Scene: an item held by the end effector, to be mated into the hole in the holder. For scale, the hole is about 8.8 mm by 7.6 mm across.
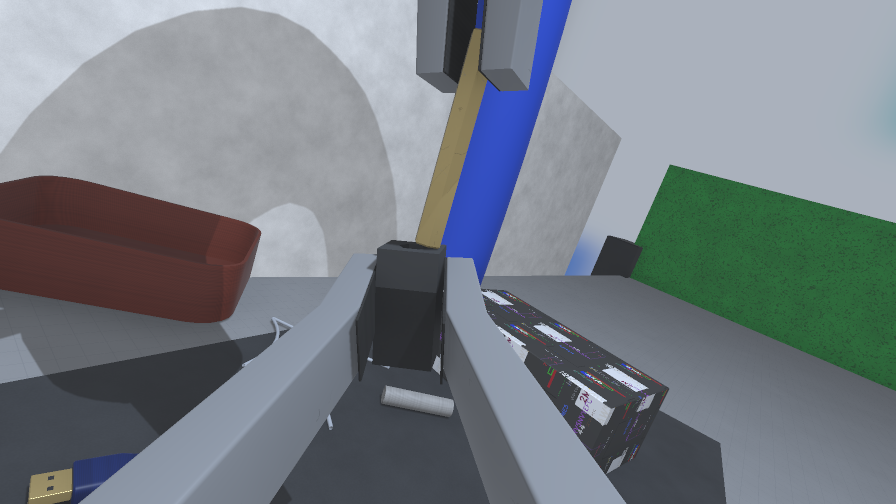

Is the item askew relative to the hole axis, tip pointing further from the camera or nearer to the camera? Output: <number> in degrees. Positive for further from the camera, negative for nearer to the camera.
-1.0
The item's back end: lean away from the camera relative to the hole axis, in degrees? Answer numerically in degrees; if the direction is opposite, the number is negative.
1.0
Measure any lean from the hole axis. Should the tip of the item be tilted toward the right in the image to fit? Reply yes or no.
yes
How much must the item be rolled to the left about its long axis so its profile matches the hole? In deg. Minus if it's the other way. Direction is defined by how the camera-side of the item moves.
-17.3
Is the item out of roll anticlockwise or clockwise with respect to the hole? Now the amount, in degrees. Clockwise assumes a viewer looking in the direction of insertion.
clockwise, 17.3 degrees
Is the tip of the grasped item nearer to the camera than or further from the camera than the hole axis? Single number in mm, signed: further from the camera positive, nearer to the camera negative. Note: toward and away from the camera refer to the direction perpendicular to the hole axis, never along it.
-0.9
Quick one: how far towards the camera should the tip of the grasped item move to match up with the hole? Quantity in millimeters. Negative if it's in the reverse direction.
-0.9
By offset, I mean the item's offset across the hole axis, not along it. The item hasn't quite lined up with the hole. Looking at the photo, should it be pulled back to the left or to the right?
It should be pulled back to the left.
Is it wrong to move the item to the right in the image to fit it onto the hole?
Yes
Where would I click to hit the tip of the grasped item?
[426, 245]
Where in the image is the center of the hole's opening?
[413, 246]
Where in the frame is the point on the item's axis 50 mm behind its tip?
[476, 68]
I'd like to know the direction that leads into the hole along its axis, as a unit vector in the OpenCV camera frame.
[-0.07, 0.98, 0.18]
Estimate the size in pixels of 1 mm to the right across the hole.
3.5
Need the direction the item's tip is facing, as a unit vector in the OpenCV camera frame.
[-0.27, 0.95, 0.15]
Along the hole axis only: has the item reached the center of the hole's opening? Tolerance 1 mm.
yes
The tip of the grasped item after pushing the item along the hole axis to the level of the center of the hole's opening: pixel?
[426, 247]
